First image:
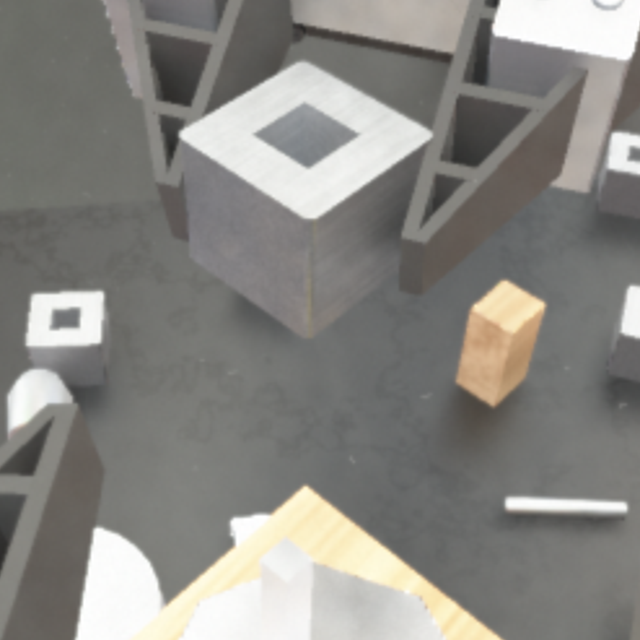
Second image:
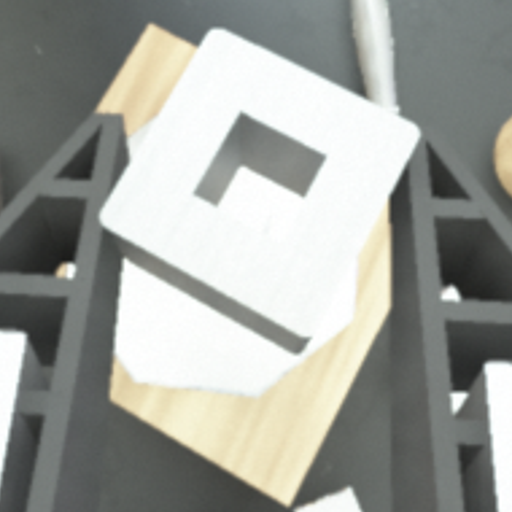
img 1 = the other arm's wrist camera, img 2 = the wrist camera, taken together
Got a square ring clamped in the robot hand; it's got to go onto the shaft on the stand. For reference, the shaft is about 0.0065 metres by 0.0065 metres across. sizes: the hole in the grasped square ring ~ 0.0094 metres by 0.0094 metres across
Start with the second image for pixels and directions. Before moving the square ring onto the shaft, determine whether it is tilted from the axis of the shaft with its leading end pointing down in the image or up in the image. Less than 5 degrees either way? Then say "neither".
neither

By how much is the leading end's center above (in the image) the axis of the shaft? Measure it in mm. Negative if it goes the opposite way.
-13

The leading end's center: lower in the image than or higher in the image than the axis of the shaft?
lower

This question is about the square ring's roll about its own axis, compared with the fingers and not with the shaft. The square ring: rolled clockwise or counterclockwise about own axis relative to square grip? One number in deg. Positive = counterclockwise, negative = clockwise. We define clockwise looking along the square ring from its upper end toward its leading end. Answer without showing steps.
-26
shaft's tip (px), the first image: (286, 559)
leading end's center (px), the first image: (303, 256)
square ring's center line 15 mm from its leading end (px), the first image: (305, 167)
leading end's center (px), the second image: (257, 221)
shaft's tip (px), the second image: (246, 218)
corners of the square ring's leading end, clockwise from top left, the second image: (219, 94), (392, 183), (300, 359), (122, 259)
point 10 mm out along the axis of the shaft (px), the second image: (246, 205)
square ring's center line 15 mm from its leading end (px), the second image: (259, 187)
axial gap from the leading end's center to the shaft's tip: 58 mm
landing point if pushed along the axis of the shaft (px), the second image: (254, 295)
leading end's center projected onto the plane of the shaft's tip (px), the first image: (299, 495)

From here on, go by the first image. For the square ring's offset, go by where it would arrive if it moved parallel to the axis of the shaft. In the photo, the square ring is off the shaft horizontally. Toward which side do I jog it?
The left side

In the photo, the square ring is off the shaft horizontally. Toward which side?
The right side
